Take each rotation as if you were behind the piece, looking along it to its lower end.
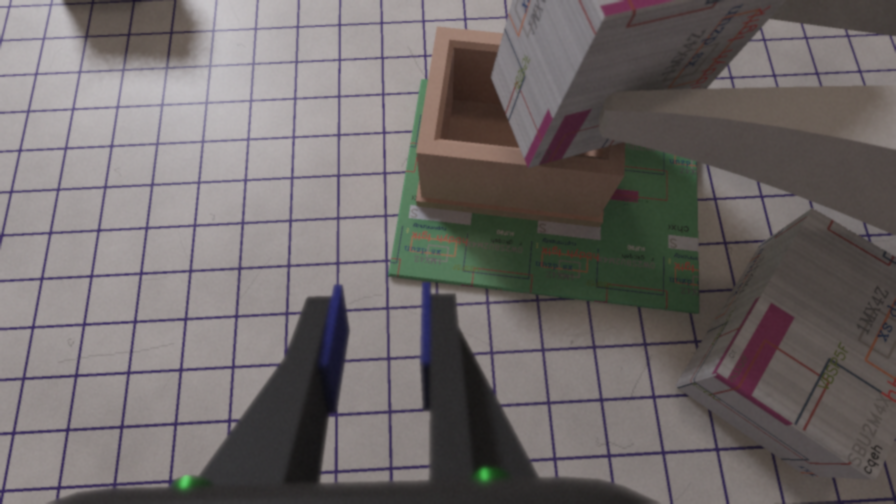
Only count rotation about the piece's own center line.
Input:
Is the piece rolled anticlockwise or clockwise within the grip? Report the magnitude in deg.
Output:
Anticlockwise, 26°
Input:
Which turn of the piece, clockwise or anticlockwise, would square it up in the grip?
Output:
Clockwise
